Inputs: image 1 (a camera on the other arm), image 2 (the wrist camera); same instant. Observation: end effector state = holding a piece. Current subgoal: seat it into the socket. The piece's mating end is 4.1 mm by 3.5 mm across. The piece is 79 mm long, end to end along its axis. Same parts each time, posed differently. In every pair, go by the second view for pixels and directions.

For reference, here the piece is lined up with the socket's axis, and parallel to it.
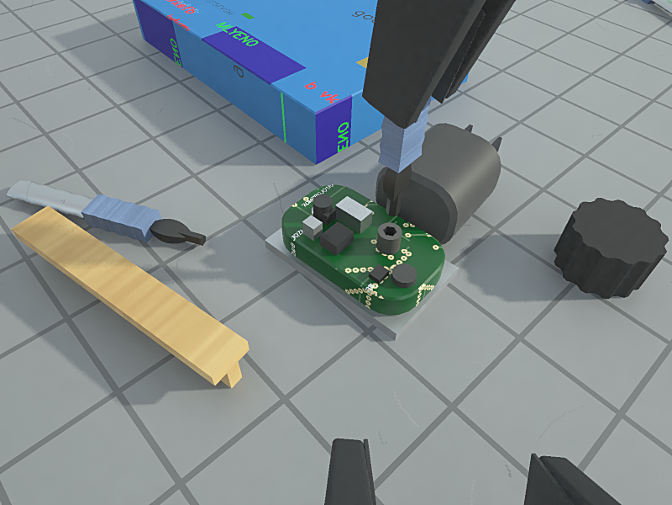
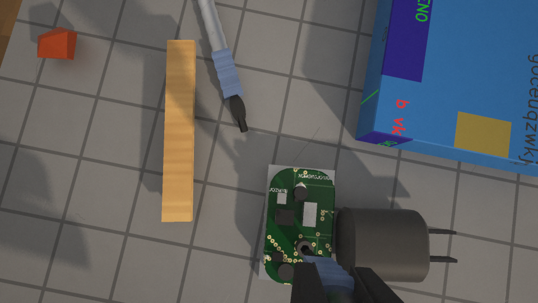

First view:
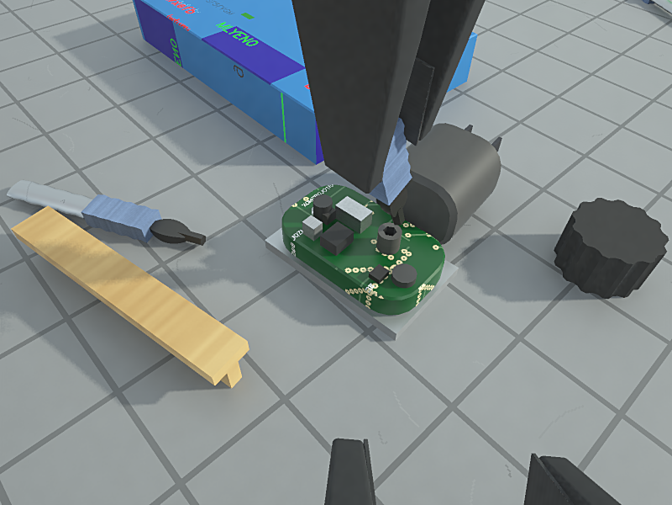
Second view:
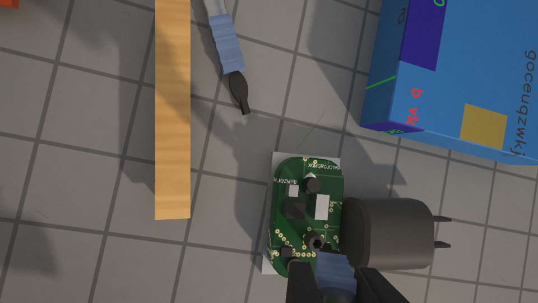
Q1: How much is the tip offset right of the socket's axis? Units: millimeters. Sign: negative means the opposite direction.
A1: 3.3
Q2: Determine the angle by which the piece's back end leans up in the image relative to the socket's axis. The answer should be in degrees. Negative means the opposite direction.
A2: 1.5
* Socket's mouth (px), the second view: (317, 244)
